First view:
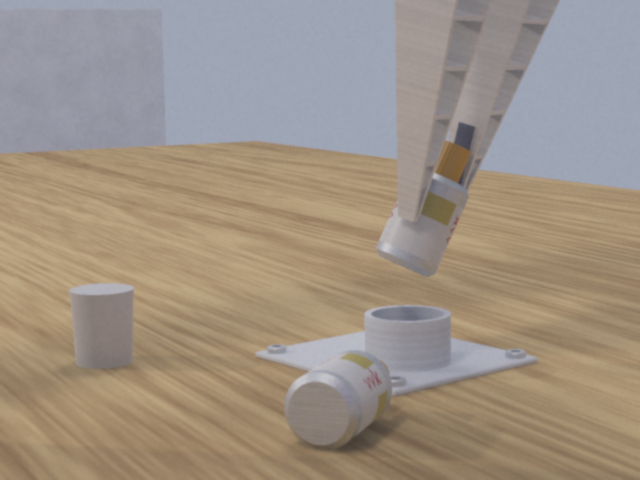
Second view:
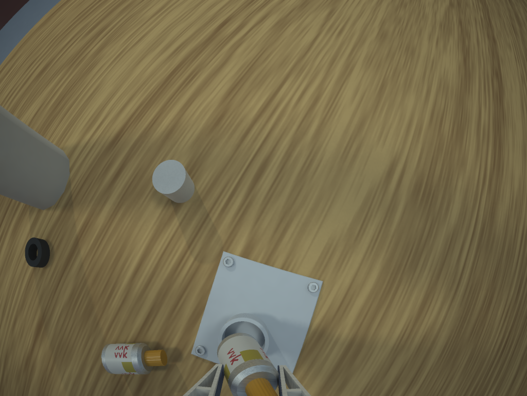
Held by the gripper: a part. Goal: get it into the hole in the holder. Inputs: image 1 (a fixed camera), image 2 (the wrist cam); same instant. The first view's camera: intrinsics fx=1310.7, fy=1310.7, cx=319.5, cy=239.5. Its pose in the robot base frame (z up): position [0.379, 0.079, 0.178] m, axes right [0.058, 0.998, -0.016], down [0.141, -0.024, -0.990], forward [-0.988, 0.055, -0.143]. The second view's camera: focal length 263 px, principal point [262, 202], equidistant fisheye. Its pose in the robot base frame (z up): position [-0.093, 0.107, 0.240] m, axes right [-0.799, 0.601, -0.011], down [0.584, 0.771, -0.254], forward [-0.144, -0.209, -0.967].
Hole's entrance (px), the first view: [407, 313]
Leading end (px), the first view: [402, 266]
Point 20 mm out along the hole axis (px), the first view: [407, 255]
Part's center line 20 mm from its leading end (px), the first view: [427, 212]
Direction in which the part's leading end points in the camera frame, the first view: [-0.41, 0.91, -0.01]
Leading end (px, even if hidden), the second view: [237, 348]
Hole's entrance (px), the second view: [243, 341]
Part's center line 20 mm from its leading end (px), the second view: [248, 370]
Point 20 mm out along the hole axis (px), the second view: [240, 351]
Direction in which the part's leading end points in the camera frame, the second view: [-0.34, -0.04, 0.94]
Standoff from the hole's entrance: 16.4 mm
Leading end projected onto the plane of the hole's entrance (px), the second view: [240, 340]
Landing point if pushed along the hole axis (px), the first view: [403, 314]
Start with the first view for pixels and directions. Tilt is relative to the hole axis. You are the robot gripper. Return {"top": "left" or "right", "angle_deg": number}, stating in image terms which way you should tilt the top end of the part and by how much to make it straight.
{"top": "left", "angle_deg": 24}
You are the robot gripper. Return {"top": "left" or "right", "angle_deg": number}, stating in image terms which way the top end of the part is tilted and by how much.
{"top": "right", "angle_deg": 24}
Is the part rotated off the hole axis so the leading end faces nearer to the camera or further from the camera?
Nearer
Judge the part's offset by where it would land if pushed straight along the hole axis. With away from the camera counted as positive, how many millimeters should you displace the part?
1.3 mm
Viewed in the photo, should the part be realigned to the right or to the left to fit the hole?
Right
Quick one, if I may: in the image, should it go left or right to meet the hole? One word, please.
right
